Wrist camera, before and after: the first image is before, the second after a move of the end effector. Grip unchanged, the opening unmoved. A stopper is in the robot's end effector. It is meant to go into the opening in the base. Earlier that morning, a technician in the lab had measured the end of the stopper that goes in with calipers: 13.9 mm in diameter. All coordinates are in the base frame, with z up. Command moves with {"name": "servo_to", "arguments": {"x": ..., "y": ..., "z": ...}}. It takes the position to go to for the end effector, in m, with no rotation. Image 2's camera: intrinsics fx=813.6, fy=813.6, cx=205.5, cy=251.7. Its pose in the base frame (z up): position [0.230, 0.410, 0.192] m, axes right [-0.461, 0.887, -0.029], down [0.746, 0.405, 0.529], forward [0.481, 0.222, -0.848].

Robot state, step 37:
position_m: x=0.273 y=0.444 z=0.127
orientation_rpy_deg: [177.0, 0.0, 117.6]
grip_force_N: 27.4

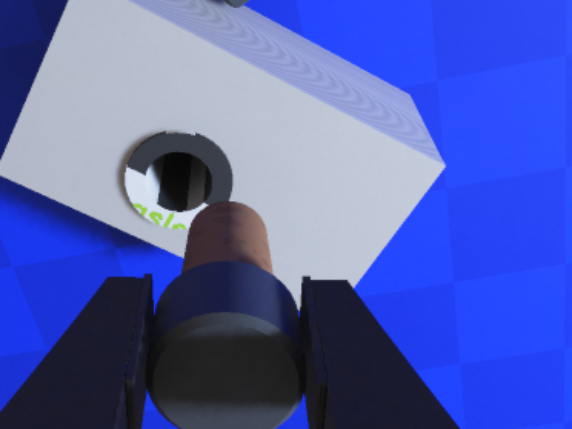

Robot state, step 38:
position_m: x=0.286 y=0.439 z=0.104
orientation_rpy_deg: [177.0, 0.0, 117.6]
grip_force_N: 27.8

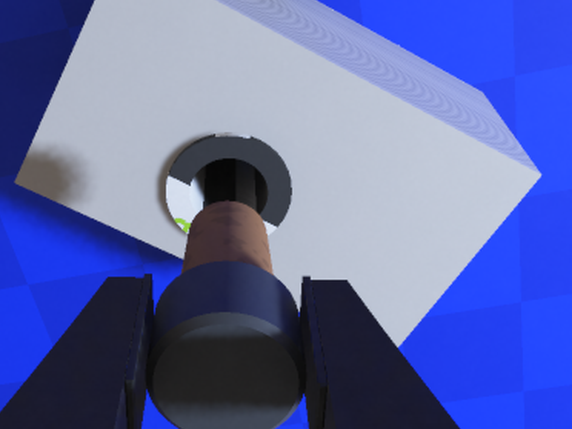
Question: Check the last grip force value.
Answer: 27.8 N

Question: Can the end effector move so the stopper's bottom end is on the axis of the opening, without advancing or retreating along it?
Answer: {"name": "servo_to", "arguments": {"x": 0.289, "y": 0.441, "z": 0.104}}
